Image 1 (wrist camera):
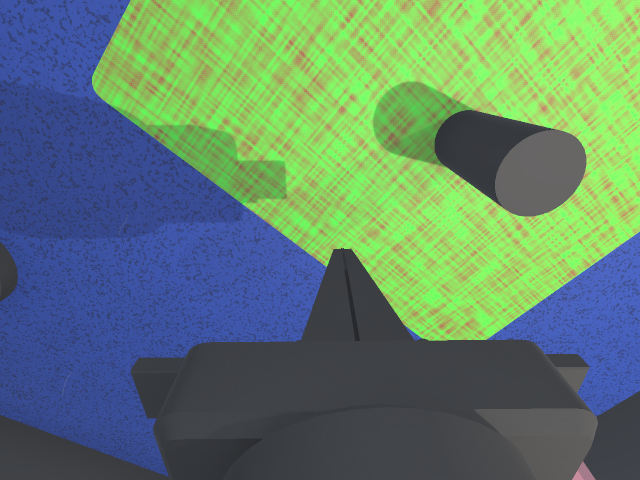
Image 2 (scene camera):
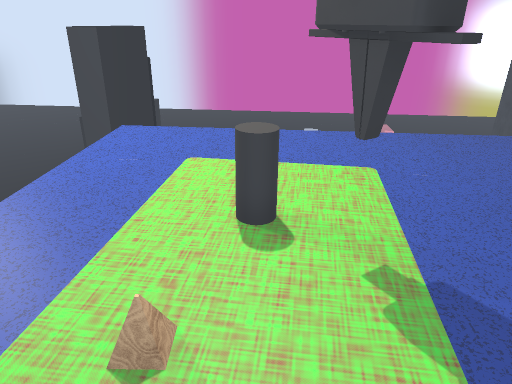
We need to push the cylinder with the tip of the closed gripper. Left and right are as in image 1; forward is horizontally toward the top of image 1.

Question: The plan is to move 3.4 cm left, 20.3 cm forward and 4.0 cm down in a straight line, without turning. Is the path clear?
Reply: Yes.
